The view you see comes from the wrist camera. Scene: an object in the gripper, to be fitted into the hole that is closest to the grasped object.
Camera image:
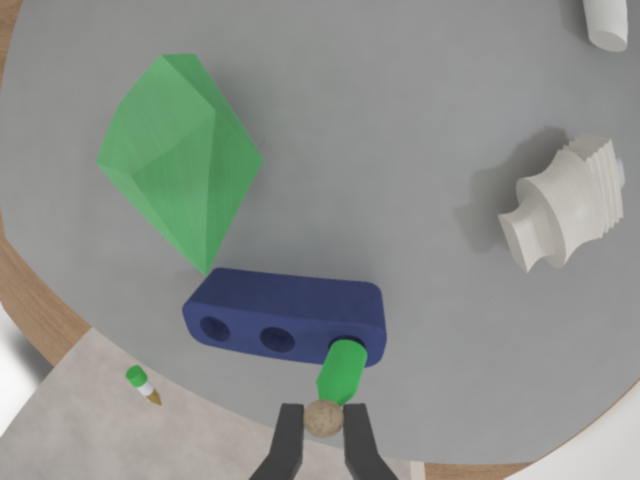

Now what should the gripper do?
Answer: Swing the object's tail end 12° to the right, pivoting on its leading end. Shift the object 1.0 mm to the left and 3.2 mm away from the viewer. Then slide it straight in.
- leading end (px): [349, 352]
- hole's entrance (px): [346, 348]
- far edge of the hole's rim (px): [346, 360]
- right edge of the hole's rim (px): [365, 348]
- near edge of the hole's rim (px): [347, 335]
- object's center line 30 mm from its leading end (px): [324, 417]
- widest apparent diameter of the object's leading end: 34 px
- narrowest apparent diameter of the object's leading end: 22 px
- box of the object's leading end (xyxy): [332, 339, 366, 363]
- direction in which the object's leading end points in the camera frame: [0.32, -0.40, 0.86]
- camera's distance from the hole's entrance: 11.2 cm
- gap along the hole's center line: 5.1 mm
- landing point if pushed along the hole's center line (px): [349, 342]
